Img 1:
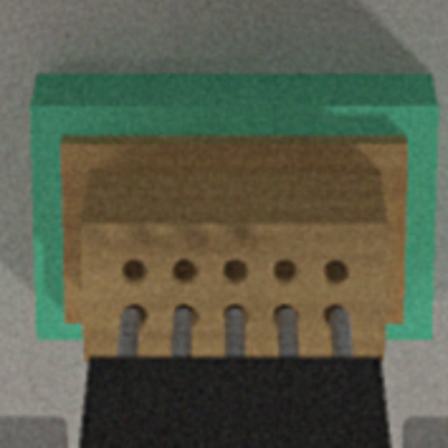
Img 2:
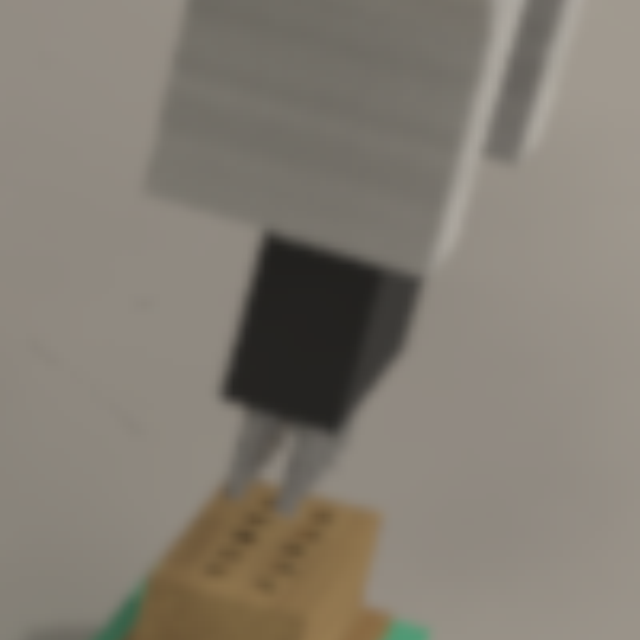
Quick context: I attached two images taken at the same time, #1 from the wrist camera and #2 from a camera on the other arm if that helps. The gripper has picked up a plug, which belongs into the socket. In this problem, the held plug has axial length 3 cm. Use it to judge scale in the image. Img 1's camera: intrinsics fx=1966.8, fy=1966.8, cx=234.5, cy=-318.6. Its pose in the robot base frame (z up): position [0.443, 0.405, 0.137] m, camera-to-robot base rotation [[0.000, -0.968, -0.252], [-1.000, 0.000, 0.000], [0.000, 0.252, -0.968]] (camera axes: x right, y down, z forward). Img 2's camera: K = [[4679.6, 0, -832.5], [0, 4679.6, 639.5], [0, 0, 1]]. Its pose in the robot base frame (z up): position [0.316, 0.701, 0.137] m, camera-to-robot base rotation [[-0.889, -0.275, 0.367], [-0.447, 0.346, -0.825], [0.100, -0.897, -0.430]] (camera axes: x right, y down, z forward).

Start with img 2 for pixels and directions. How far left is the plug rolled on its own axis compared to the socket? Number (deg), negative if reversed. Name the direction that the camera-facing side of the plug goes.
0
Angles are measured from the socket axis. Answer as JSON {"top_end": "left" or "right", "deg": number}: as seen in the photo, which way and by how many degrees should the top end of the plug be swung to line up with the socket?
{"top_end": "left", "deg": 3}
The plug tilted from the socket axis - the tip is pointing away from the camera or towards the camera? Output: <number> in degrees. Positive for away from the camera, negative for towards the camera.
0
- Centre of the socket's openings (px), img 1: [234, 293]
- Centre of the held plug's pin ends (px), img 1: [235, 339]
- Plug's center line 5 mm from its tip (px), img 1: [235, 387]
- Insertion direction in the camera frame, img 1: [0.00, -0.25, 0.97]
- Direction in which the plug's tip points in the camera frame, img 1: [0.00, -0.30, 0.95]
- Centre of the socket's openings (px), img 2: [268, 543]
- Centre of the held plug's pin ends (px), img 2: [286, 470]
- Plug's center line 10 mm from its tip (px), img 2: [324, 333]
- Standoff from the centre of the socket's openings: 5.4 mm
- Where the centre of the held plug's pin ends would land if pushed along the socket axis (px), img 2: [269, 543]
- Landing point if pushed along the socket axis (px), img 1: [235, 295]
